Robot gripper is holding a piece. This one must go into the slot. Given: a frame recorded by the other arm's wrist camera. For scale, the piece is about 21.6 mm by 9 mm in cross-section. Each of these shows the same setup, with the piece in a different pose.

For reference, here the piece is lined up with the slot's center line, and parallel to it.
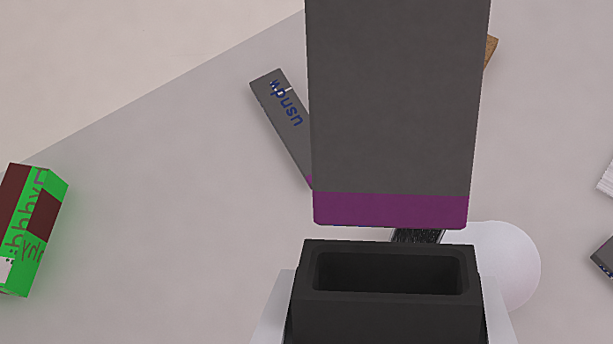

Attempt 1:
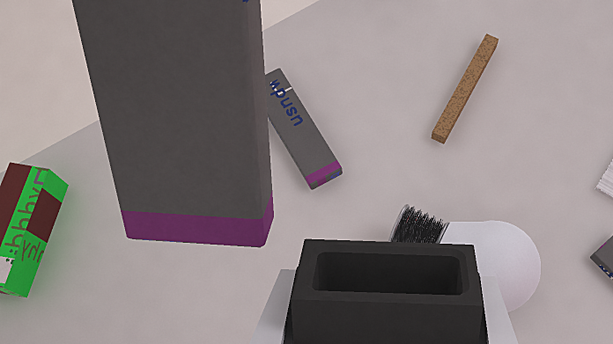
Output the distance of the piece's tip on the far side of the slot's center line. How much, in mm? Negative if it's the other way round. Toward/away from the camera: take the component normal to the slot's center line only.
11.5
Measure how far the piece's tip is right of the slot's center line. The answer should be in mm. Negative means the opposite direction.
-28.4
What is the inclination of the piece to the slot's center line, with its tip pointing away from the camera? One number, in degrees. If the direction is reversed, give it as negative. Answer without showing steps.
3

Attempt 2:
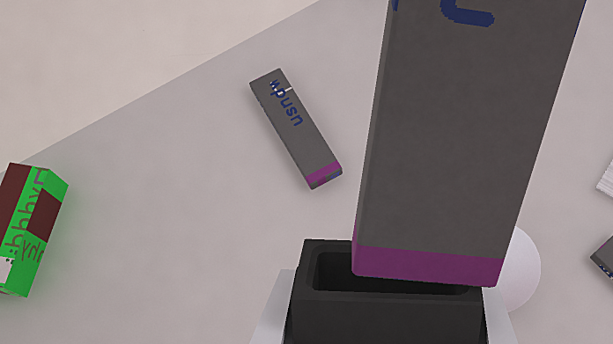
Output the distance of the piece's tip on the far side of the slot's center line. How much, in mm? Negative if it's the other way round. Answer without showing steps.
-1.2
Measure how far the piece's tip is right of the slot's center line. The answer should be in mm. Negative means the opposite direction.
5.1
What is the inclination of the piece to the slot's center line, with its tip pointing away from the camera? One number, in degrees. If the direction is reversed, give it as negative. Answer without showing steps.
0

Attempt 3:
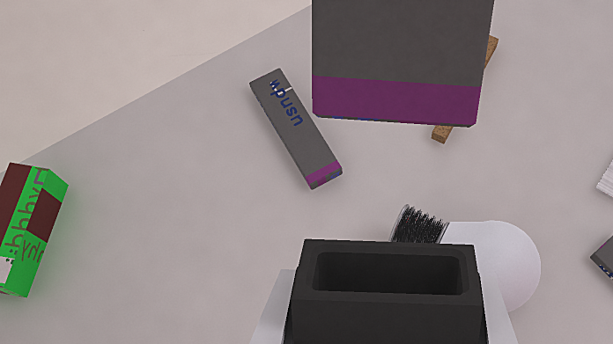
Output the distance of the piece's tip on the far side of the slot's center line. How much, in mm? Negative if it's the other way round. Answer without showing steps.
2.1
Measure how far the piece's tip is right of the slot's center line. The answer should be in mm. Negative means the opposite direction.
0.1
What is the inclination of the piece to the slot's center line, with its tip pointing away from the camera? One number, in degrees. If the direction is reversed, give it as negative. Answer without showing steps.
1

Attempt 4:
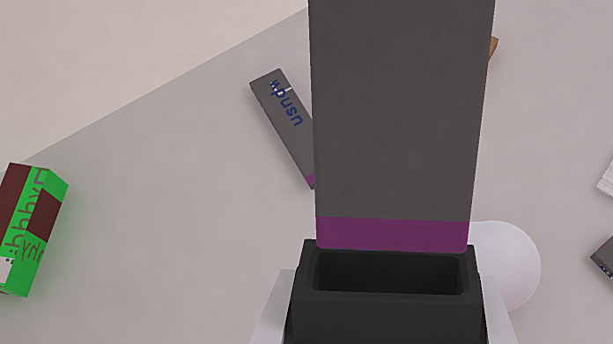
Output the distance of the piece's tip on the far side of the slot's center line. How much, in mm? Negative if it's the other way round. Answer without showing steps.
-0.4
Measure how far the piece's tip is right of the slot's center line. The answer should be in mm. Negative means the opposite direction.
0.4
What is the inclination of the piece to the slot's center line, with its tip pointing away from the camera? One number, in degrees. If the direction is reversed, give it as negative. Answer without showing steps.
0

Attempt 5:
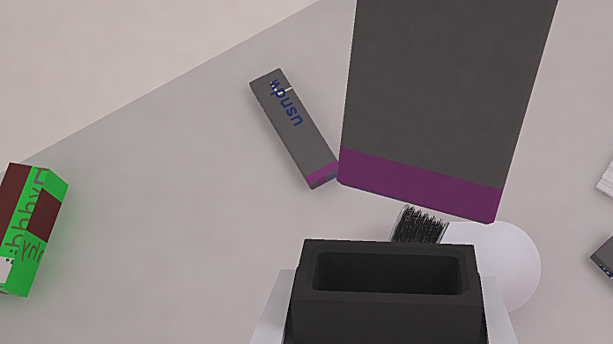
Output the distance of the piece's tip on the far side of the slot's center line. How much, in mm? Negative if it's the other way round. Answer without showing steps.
-3.7
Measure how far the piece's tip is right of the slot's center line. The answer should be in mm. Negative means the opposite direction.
4.0
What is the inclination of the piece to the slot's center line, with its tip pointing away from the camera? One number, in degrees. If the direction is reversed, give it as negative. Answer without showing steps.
2

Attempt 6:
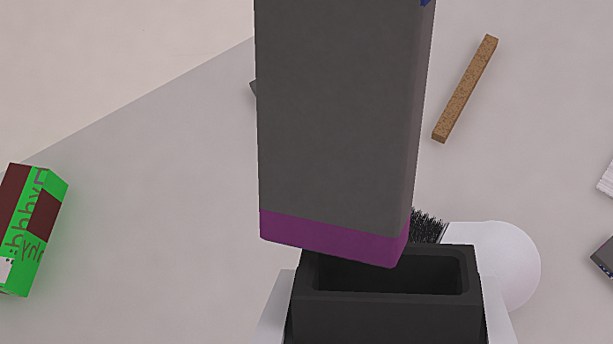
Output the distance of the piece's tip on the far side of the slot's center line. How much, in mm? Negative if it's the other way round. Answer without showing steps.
3.0
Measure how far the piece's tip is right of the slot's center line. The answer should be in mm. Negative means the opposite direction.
-8.3
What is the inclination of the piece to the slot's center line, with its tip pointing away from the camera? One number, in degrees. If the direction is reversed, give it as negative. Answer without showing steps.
-1

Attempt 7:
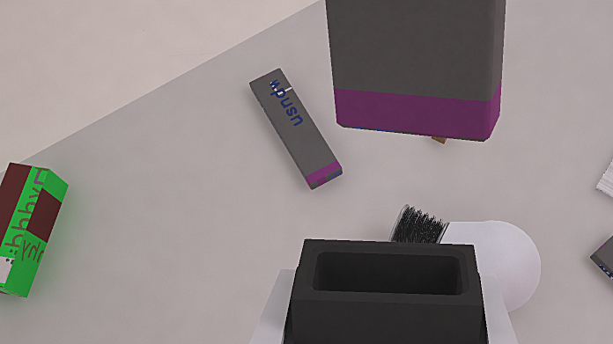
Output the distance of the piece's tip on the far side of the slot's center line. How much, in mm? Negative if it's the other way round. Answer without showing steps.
3.7
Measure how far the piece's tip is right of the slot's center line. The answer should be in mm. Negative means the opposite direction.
3.4
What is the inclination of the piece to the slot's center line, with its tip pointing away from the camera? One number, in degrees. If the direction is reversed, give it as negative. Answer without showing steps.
0
